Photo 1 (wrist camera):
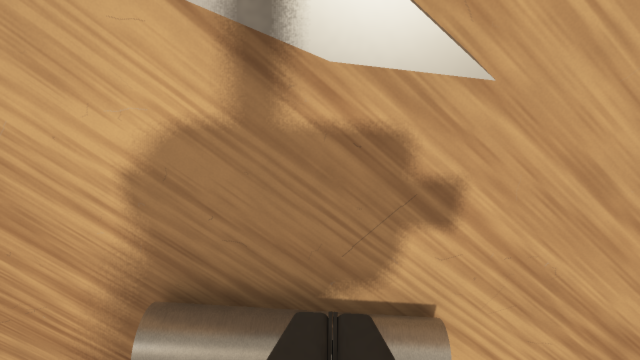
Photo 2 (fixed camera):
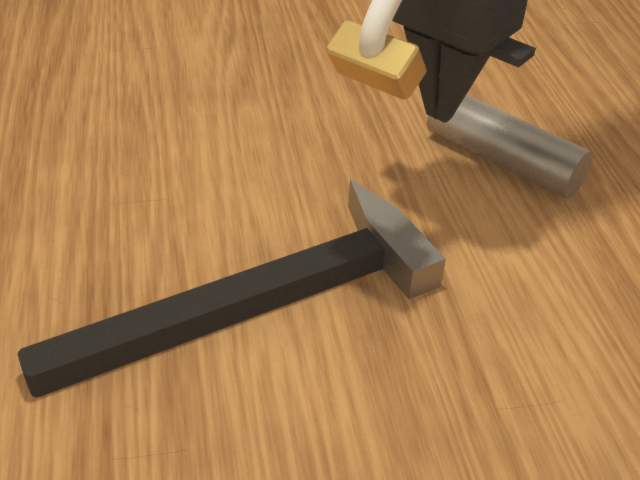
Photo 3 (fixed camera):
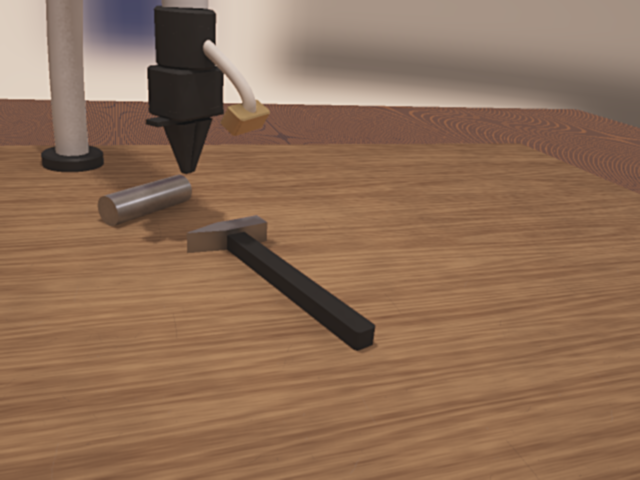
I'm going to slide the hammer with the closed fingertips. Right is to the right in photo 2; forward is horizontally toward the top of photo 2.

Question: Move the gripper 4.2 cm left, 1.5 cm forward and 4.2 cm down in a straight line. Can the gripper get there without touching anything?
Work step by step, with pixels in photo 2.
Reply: Path of the gripper's tip: (438, 116) to (368, 152)
Height above the table: 7.7 cm to 3.5 cm
Nothing is in the way.
Answer: Yes.
